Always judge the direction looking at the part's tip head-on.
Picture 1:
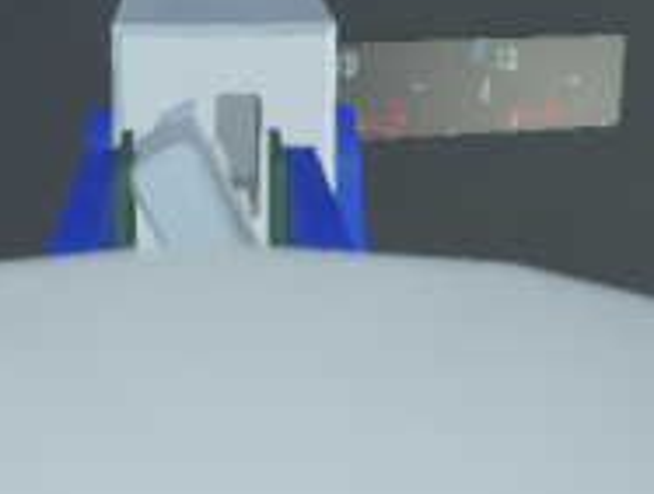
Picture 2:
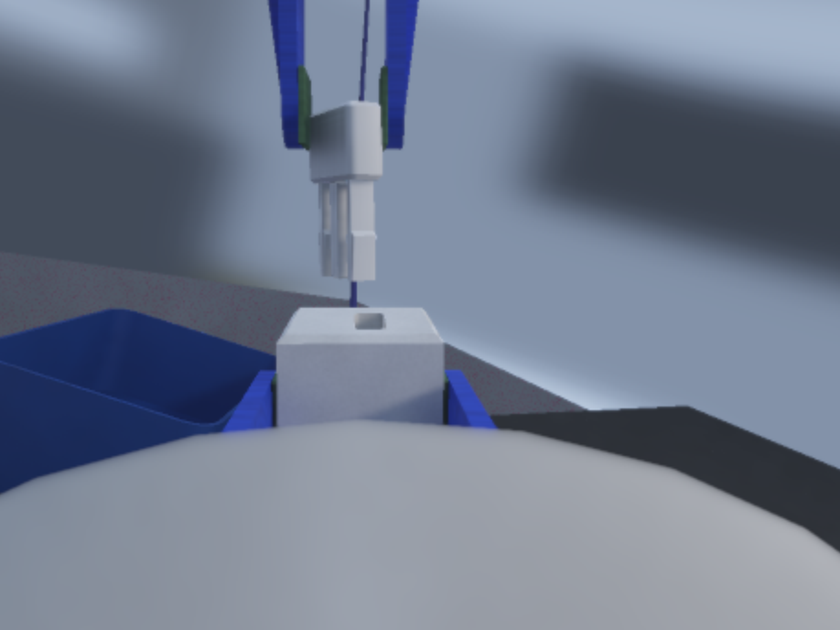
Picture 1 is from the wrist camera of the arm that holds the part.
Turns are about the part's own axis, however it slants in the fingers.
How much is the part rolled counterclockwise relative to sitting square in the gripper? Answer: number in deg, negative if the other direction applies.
-27
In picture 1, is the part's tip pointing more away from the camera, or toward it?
Away
